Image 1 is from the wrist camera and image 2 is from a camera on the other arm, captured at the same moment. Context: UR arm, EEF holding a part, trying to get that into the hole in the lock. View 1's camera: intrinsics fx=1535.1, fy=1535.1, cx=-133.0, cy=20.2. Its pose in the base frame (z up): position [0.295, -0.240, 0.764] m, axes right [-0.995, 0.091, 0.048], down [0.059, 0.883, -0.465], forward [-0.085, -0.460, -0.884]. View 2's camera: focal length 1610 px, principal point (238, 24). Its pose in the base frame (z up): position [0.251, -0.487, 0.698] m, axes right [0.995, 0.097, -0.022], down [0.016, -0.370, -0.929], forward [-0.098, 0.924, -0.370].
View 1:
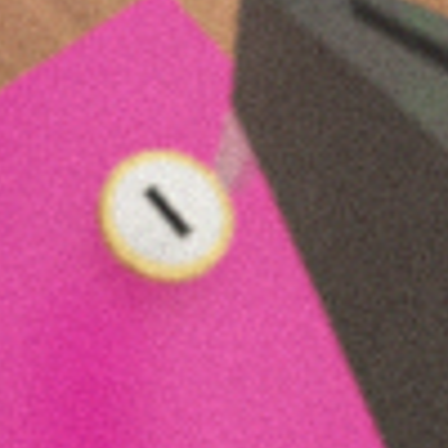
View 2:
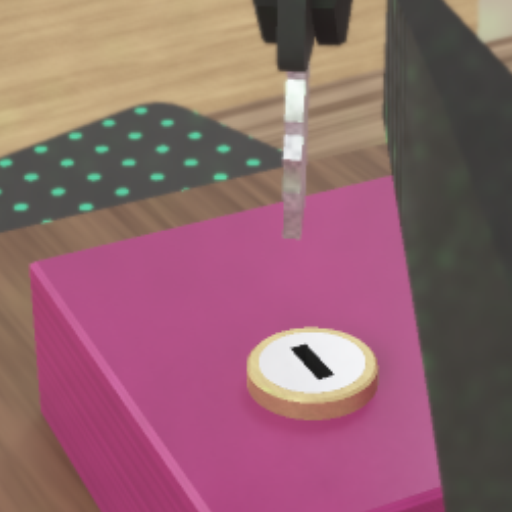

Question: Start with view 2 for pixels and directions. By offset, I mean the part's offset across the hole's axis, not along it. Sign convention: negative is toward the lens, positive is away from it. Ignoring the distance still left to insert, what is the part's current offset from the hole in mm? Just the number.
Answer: 2.0
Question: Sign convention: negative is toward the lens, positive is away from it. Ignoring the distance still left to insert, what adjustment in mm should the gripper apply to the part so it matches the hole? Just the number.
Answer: -2.0
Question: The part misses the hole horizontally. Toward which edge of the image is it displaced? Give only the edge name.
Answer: left
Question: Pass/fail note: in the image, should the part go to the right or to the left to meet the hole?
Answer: To the right
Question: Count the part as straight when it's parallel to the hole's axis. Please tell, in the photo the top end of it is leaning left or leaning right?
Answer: right
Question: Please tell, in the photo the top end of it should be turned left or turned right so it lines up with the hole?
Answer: left
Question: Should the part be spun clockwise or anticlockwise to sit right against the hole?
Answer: anticlockwise
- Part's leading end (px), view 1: (224, 171)
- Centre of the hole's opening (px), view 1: (167, 211)
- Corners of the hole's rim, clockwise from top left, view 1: (139, 192), (153, 182), (195, 231), (181, 241)
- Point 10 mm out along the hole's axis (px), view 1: (185, 183)
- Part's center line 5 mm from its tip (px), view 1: (233, 155)
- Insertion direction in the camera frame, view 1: [-0.05, 0.47, 0.88]
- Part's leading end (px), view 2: (292, 234)
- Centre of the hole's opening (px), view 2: (312, 361)
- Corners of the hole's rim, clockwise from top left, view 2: (289, 348), (306, 343), (335, 375), (318, 380)
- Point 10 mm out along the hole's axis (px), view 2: (311, 295)
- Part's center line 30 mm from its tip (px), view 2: (299, 17)
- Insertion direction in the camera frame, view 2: [0.02, 0.93, 0.37]
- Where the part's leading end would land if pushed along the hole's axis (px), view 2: (293, 353)
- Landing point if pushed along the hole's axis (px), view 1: (189, 224)
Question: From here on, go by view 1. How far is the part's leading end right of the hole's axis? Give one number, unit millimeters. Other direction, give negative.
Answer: 2.7
